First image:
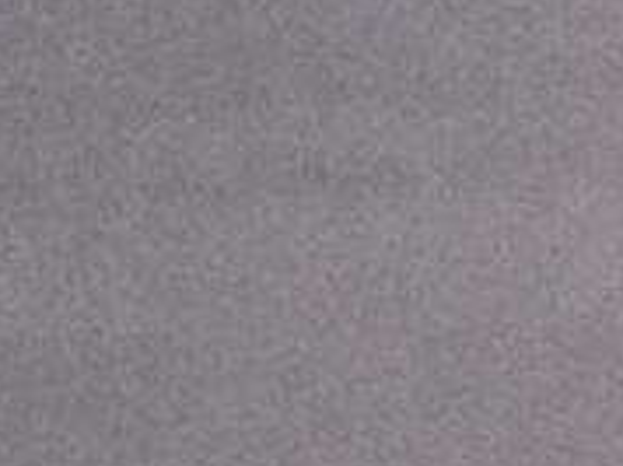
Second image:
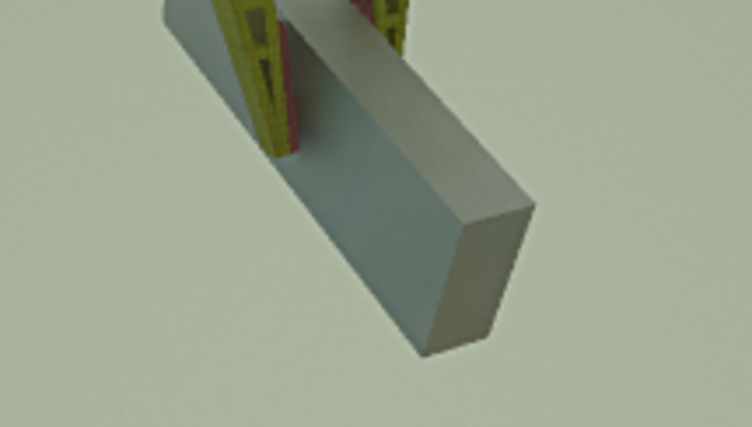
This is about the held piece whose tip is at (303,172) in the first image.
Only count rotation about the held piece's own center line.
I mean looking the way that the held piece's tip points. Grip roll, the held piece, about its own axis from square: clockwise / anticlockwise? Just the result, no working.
Anticlockwise

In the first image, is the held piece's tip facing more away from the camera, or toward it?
Away

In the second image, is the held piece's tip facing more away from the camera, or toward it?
Toward

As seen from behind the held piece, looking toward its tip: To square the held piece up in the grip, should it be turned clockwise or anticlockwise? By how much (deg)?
Clockwise, 4°

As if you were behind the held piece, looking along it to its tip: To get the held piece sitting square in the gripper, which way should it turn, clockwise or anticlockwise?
Clockwise
